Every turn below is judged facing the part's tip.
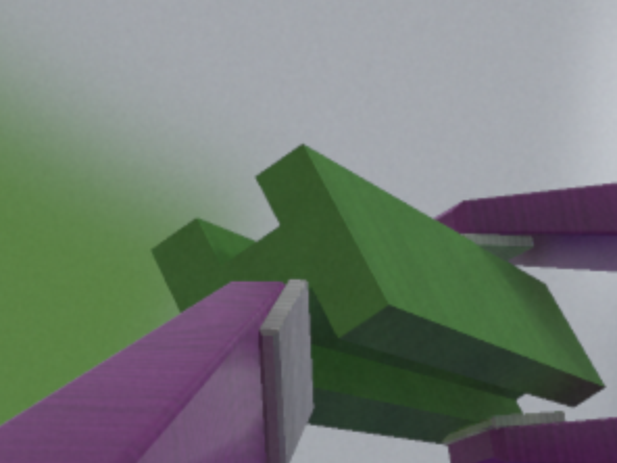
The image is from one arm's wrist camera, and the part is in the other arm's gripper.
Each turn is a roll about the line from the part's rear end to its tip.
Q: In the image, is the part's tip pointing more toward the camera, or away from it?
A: Toward

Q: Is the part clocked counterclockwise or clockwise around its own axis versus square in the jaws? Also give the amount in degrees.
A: 20 degrees counterclockwise
